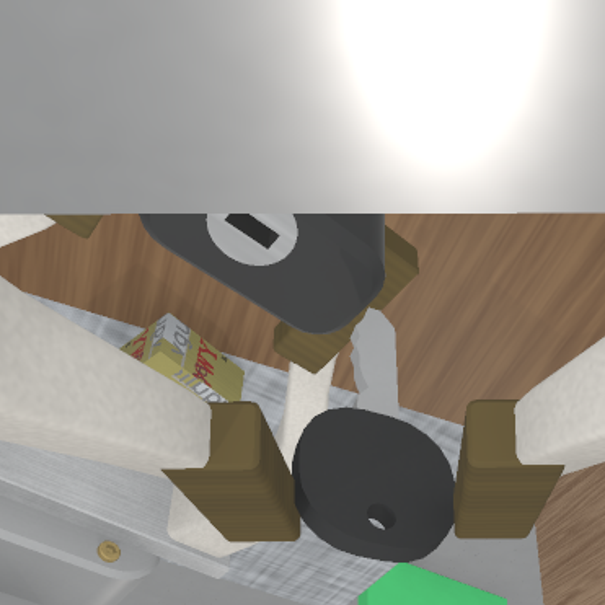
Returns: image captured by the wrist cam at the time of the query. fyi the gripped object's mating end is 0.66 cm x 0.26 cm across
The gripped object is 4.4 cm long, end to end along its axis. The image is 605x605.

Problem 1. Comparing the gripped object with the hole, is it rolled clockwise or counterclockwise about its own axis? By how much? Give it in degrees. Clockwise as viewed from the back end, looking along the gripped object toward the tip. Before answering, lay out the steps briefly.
Across its tip, its midline runs from (365, 313) to (377, 317)
Matched to the hole, that would run from (366, 311) to (376, 318)
So it's rolled about 18° counterclockwise
=> 18° counterclockwise

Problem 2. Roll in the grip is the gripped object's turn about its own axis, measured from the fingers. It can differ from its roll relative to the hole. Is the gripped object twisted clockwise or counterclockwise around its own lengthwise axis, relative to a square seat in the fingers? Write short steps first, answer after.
Across its tip, its midline runs from (365, 313) to (377, 317)
Square in the fingers, that would run from (365, 315) to (377, 315)
So it's rolled about 24° clockwise
=> clockwise

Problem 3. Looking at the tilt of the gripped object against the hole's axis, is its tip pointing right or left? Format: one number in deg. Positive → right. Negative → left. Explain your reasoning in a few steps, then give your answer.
Tip at (371, 315)
30 mm back along its center line: (375, 464)
If it were straight, that would be at (370, 462)
The difference has a component of 5.4 px right
At about 7.29 px/mm, that's 5.4 / 7.29 = 0.7 mm
Its back end leans asin(0.7 / 30) = 1° that way, so its tip points left
=> -1

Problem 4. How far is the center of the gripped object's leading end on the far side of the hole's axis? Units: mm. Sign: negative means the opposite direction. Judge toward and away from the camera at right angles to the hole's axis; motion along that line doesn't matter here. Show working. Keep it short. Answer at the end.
Tip at (371, 315), hole at (252, 227)
Gap along the axis ≈ 1.2 mm
Pushed straight in, it lands at (371, 310)
Its miss has a component of 67.0 px farther from the camera
Scale that way ≈ 5.59 px/mm
Offset = 67.0 / 5.59 = 12.0 mm
=> 12.0
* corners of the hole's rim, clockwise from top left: (236, 204), (280, 235), (267, 249), (224, 220)
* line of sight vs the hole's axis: 36°
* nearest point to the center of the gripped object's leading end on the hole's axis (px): (251, 232)
